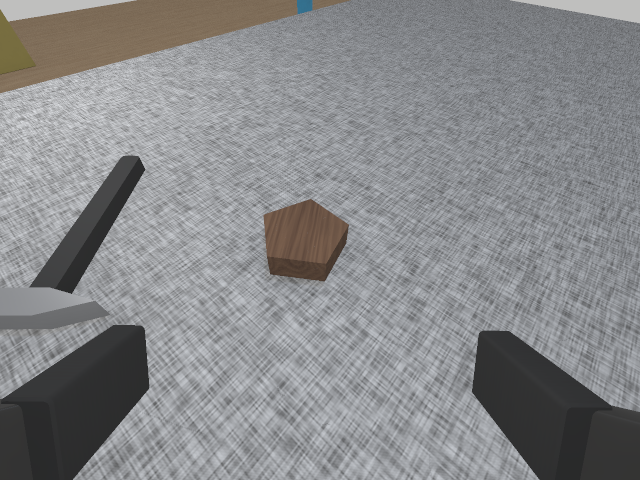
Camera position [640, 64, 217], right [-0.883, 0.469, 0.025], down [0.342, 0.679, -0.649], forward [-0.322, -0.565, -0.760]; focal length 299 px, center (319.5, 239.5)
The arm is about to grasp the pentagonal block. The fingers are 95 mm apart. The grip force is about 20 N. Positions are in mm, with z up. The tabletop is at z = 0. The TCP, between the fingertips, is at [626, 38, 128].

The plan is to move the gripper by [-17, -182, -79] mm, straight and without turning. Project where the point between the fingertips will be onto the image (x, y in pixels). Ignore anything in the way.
[233, 189]

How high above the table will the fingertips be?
49 mm

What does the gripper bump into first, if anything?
Nothing

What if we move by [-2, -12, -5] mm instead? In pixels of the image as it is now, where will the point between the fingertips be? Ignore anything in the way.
[301, 330]

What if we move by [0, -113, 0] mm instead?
[211, 157]

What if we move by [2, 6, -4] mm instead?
[317, 386]

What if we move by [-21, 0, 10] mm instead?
[377, 314]
